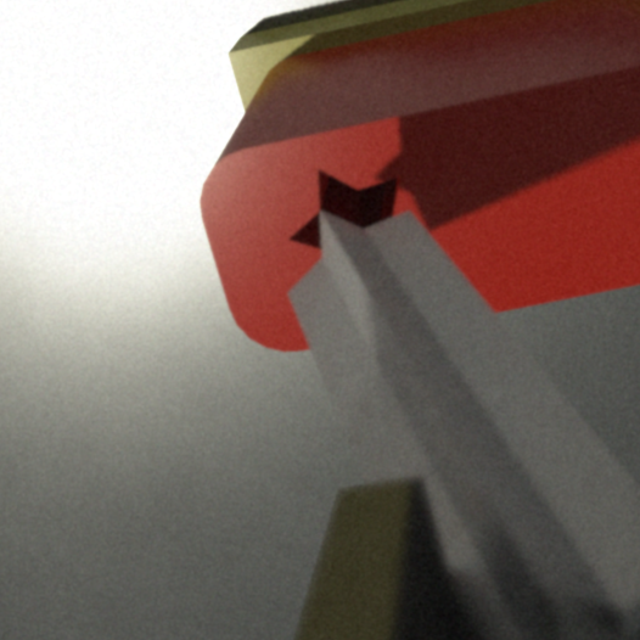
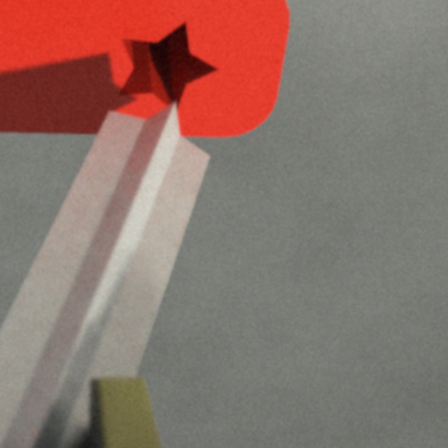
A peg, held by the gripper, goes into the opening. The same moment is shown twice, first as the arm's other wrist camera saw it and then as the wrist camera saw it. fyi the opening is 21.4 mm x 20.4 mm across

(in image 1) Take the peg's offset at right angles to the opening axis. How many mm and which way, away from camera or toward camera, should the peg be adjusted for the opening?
3.5 mm away from the camera.
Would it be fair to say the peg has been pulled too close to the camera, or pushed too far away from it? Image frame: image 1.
pulled
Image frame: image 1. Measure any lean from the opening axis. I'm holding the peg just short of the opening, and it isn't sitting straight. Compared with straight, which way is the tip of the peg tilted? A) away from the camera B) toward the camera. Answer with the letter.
A
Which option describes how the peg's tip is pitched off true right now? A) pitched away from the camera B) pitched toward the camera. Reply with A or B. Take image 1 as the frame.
A
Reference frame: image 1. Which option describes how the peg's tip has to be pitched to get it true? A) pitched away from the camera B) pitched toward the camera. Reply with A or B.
B
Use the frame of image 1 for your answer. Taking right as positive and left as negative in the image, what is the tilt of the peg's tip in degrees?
-14°
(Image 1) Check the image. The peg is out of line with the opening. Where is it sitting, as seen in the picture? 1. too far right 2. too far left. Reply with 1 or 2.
1
